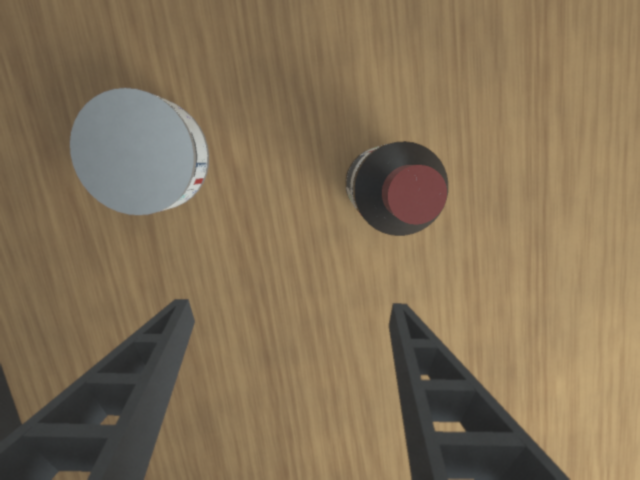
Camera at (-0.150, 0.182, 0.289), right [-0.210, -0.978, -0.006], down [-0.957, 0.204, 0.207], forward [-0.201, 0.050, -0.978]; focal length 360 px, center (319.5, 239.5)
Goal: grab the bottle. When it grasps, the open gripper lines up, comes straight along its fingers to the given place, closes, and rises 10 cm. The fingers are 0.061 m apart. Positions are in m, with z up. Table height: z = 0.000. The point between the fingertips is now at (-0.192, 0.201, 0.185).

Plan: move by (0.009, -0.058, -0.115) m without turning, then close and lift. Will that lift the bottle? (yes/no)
yes
